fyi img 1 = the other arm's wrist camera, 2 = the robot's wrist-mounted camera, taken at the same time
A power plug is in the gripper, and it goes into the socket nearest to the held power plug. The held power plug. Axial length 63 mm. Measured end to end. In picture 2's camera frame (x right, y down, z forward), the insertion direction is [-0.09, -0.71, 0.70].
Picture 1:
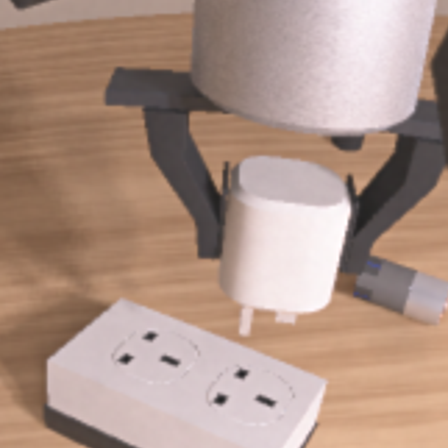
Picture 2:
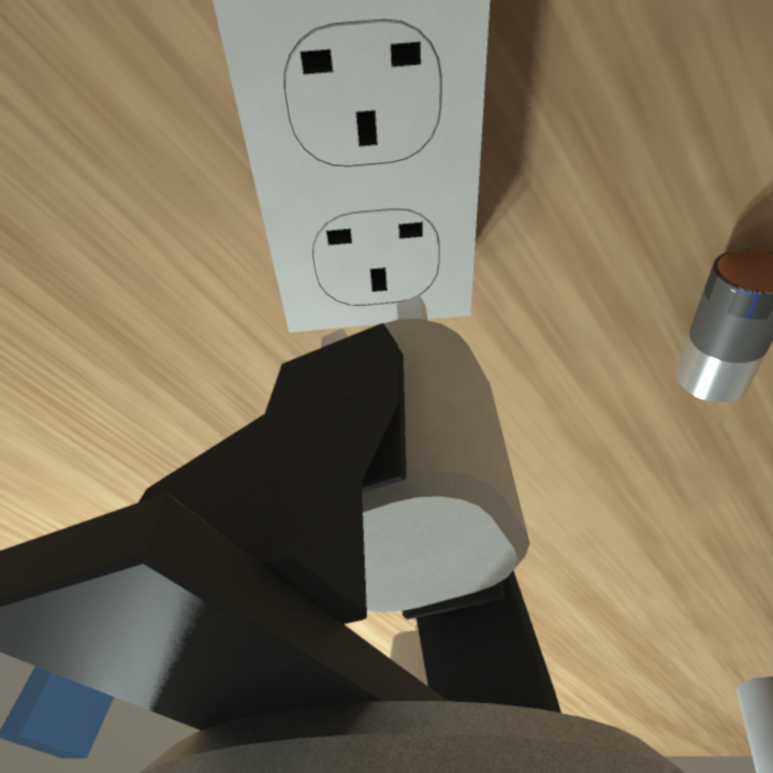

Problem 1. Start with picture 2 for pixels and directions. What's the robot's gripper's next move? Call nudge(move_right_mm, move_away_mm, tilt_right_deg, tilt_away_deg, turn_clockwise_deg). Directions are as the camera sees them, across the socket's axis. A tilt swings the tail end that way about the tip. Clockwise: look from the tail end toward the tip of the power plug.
nudge(-0.4, 0.0, 2, 1, 24)
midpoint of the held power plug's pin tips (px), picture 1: [266, 318]
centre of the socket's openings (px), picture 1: [250, 394]
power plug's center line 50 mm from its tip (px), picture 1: [286, 211]
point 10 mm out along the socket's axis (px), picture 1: [254, 376]
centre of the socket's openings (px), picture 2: [377, 260]
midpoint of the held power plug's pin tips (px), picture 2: [389, 345]
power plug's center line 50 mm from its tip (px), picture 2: [401, 502]
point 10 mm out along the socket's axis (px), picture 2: [379, 278]
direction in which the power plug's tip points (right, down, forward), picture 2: [-0.05, -0.71, 0.70]
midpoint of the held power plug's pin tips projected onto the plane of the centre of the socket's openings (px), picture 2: [378, 260]
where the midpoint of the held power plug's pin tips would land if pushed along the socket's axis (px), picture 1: [250, 393]
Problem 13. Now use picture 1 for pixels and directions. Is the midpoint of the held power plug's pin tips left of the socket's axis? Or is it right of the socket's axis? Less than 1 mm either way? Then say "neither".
neither
